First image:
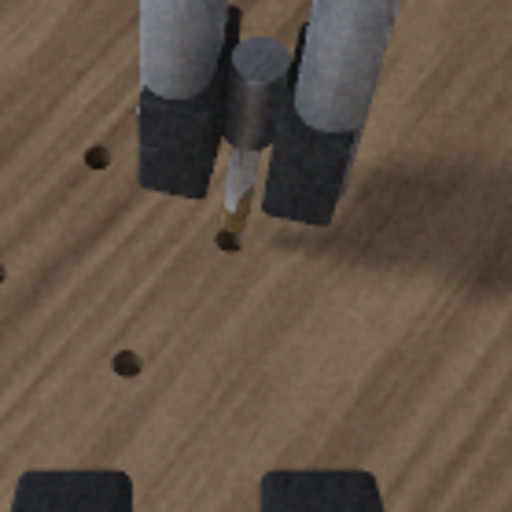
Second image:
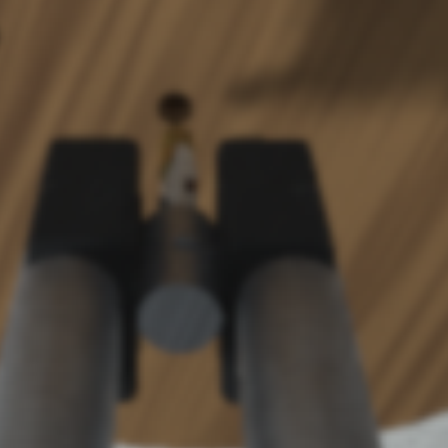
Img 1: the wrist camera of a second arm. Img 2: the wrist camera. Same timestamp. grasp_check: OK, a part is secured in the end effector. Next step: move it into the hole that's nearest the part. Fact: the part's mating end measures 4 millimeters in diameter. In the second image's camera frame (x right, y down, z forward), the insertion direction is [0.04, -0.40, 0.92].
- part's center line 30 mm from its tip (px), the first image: [256, 87]
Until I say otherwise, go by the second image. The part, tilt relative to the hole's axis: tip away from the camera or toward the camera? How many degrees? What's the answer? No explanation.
away, 1°
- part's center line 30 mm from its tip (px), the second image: [178, 285]
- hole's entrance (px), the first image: [230, 239]
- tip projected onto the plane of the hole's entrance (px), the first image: [230, 246]
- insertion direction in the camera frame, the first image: [-0.01, 0.43, 0.90]
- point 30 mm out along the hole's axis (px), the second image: [174, 241]
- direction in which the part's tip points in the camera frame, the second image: [0.04, -0.38, 0.92]
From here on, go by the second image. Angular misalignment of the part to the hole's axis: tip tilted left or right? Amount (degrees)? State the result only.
0°
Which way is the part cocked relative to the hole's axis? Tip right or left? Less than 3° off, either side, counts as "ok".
ok
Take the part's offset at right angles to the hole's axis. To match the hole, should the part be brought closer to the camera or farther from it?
Closer
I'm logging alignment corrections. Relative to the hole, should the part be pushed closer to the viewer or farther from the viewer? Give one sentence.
It should be pushed closer to the viewer.
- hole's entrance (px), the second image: [175, 108]
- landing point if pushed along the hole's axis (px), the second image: [176, 116]
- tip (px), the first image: [234, 222]
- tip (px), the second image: [176, 140]
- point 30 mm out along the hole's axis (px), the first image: [249, 116]
